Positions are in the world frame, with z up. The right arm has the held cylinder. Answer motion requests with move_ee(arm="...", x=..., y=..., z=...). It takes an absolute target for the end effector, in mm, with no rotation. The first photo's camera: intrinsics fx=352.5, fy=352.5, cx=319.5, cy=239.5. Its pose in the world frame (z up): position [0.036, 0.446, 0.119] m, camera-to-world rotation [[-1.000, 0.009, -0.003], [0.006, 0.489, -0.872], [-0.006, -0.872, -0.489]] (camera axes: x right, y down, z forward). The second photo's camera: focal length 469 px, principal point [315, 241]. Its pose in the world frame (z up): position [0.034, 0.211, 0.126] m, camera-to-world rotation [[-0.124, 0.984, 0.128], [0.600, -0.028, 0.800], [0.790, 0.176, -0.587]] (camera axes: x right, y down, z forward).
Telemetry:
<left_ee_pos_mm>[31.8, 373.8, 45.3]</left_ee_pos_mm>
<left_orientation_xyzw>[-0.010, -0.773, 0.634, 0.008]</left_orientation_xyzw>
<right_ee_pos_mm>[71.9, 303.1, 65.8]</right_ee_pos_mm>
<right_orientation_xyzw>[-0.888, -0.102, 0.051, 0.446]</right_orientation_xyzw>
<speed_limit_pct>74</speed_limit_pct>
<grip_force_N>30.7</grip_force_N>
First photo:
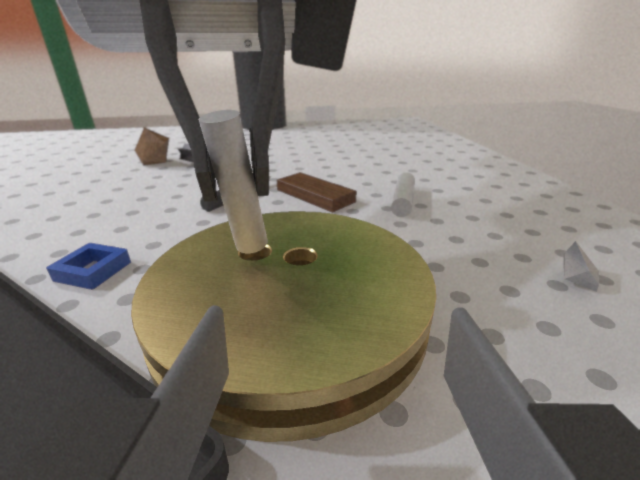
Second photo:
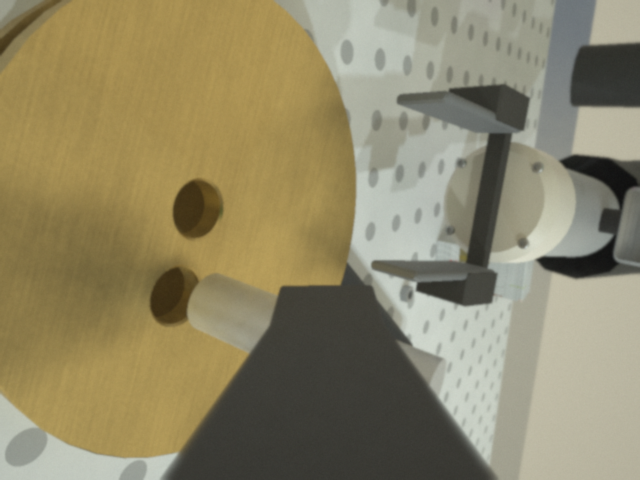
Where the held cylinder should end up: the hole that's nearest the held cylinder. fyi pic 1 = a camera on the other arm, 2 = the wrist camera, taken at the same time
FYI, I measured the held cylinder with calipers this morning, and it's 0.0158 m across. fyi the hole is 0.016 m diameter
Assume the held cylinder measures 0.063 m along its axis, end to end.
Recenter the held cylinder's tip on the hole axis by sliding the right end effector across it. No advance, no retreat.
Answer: move_ee(arm="right", x=71.8, y=298.5, z=65.8)

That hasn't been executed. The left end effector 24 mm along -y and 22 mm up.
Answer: move_ee(arm="left", x=31.8, y=349.8, z=67.3)
